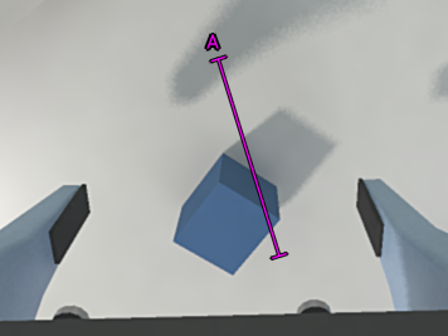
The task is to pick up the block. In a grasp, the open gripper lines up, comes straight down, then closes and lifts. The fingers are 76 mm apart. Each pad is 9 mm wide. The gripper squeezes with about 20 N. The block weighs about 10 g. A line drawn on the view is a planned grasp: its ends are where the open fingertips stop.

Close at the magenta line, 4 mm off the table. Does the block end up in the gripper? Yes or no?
No
